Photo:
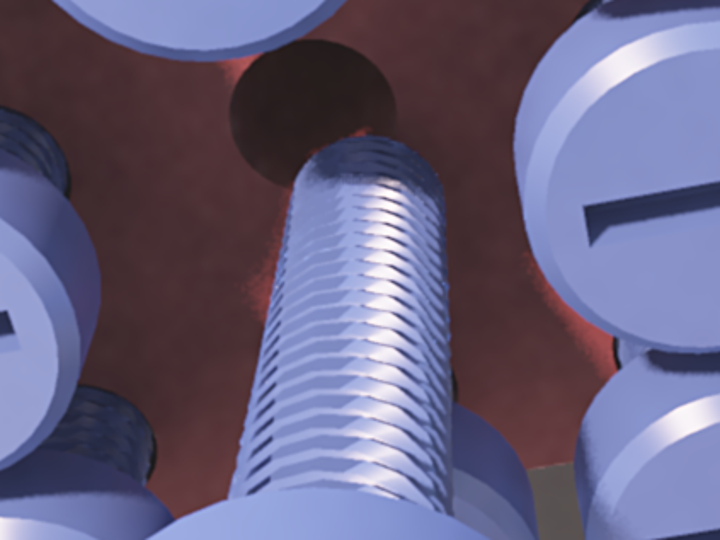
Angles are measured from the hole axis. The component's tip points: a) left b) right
b
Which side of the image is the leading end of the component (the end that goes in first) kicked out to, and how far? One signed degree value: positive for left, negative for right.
-2°
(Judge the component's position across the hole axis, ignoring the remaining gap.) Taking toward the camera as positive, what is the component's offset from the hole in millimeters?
-8.5 mm
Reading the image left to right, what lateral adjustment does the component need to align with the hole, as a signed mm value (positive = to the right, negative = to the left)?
-7.7 mm
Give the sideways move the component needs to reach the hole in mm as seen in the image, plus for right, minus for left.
-7.7 mm
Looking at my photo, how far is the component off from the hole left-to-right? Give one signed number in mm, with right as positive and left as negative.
+7.7 mm
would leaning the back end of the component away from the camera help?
yes
